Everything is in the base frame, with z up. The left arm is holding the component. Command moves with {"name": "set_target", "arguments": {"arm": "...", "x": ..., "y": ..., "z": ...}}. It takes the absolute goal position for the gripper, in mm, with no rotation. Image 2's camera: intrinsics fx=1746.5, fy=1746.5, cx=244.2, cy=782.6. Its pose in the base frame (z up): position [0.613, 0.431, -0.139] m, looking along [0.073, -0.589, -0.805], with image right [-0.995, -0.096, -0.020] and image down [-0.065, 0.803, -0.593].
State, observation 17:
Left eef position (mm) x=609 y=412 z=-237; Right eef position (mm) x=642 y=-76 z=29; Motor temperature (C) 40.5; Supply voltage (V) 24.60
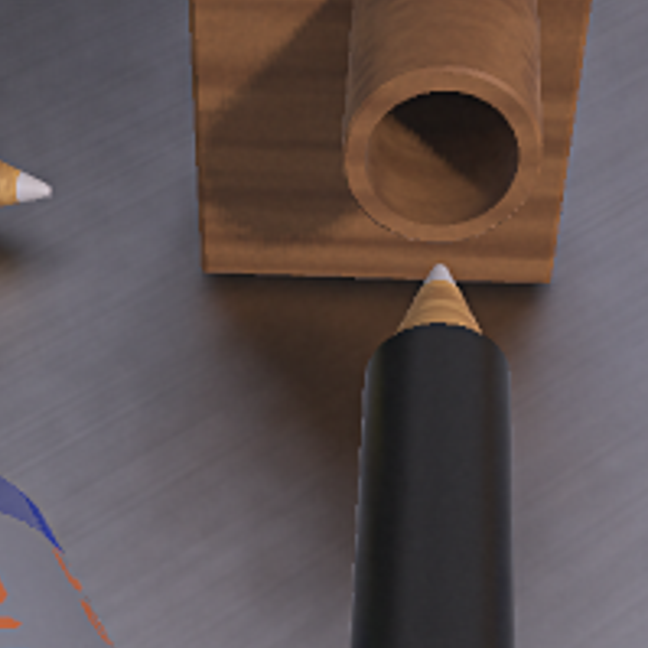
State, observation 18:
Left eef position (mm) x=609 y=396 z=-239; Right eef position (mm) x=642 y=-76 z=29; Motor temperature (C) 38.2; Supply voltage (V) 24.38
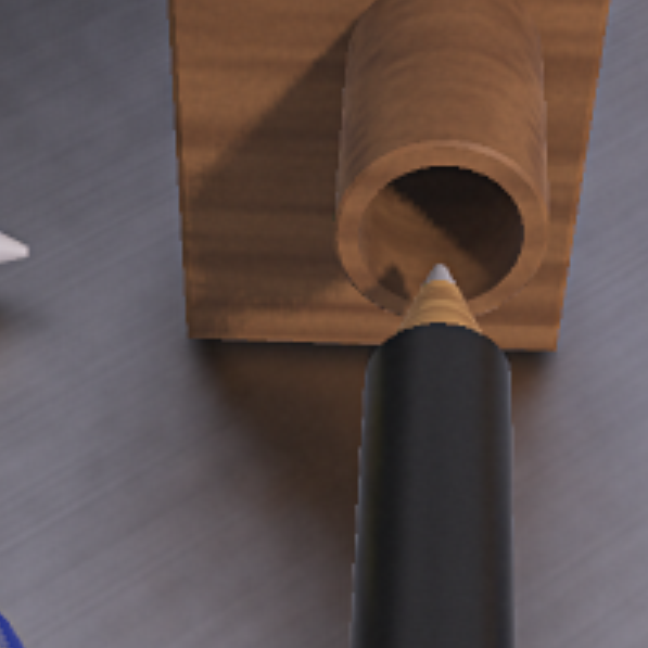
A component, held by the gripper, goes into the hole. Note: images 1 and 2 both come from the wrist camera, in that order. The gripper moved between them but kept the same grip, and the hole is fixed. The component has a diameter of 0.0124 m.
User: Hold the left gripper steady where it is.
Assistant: {"name": "set_target", "arguments": {"arm": "left", "x": 609, "y": 396, "z": -239}}
